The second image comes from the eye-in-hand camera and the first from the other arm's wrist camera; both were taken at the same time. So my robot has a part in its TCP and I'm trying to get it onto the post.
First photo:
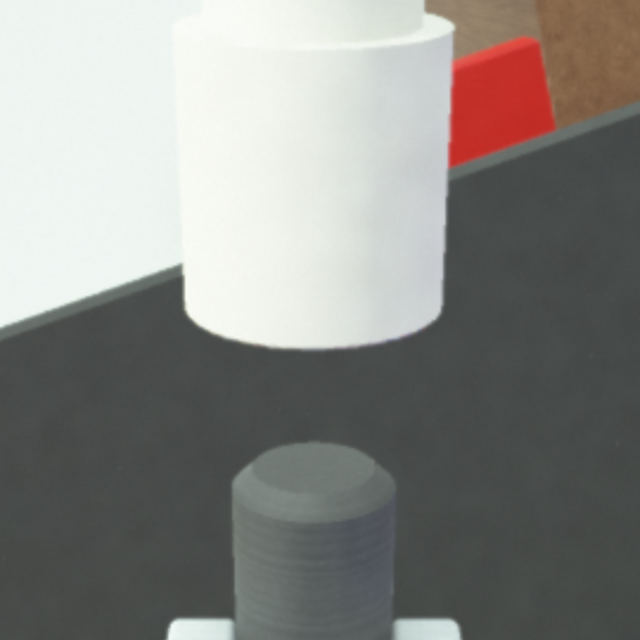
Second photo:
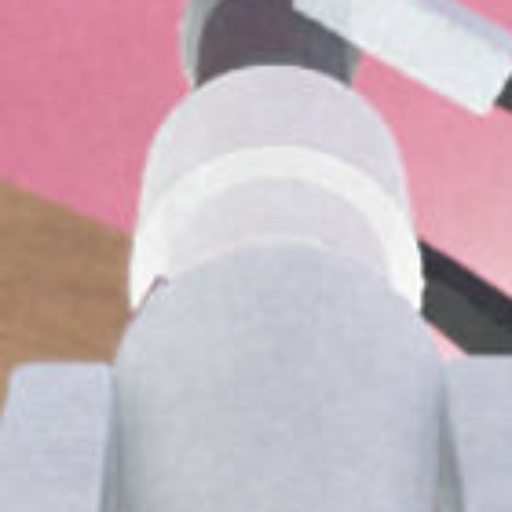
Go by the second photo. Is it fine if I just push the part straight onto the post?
Yes. It's lined up and straight, so guide it straight on.
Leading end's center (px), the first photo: [313, 306]
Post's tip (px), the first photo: [313, 467]
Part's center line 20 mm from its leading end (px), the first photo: [313, 74]
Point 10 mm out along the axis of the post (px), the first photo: [313, 368]
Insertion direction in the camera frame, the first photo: [0.00, 0.87, 0.50]
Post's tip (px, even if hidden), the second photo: [273, 138]
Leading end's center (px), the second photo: [274, 190]
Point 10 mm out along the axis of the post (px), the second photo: [273, 170]
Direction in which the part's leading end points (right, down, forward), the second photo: [-0.02, -0.40, 0.92]
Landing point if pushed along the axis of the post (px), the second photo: [273, 137]
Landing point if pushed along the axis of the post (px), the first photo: [314, 467]
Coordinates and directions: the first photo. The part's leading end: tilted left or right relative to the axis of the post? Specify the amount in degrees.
0 deg
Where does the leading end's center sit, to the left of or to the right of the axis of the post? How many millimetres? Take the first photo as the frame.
0.0 mm
